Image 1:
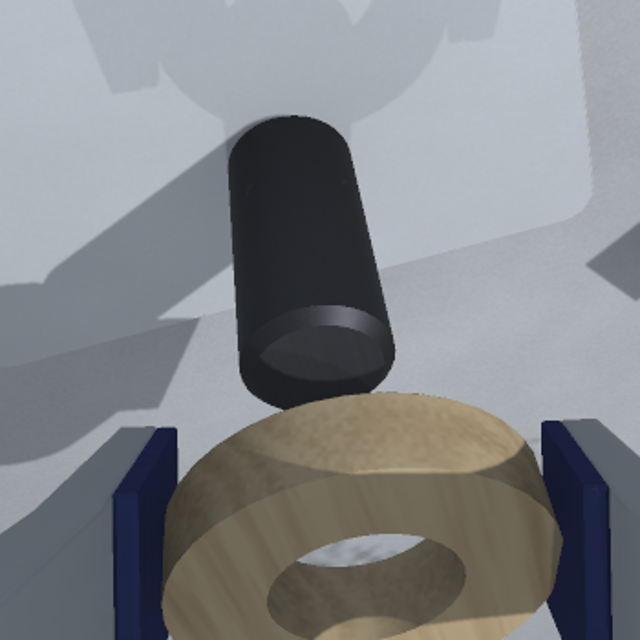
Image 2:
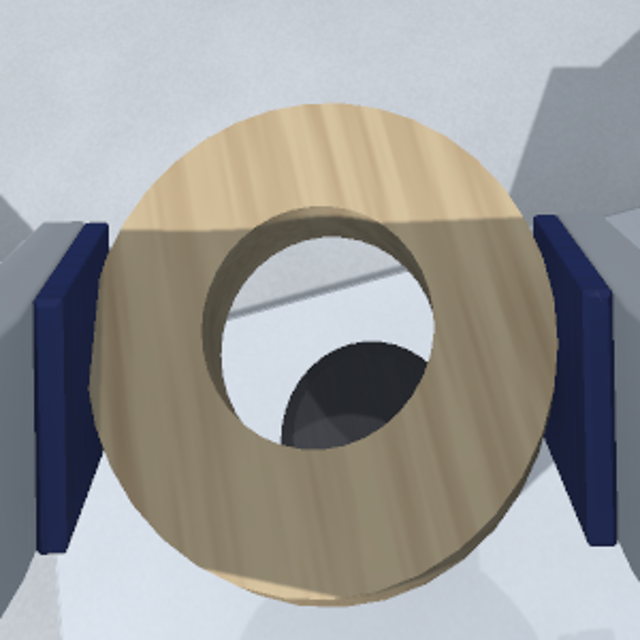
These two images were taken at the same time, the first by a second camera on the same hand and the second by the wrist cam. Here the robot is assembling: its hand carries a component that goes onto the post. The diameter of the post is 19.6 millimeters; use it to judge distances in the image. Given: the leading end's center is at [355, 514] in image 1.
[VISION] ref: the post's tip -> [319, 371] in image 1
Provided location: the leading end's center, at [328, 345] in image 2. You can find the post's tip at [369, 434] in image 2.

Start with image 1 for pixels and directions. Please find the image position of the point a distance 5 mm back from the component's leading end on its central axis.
[362, 556]

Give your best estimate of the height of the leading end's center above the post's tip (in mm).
16.7 mm

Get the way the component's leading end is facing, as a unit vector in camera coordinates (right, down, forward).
[-0.13, -0.58, 0.81]

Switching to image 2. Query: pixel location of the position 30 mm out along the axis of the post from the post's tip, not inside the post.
[333, 366]

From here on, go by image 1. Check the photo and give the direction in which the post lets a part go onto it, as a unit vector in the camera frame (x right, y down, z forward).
[-0.14, -0.58, 0.80]

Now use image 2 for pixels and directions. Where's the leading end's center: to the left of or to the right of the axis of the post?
left

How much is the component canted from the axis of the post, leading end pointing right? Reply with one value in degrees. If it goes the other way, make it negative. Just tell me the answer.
0

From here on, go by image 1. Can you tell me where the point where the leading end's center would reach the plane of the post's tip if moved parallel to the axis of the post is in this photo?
[337, 395]

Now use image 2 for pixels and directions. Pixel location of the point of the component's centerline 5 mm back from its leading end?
[322, 332]

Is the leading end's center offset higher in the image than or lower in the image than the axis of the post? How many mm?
higher, 4.9 mm

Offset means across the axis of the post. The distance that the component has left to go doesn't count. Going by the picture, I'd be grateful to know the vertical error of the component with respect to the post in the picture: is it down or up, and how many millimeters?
Up, 4.9 mm

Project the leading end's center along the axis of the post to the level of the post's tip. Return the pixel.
[348, 385]

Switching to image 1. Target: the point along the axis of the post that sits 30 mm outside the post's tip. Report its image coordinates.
[353, 610]

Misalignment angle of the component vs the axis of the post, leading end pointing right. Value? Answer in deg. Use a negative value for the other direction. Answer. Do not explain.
0
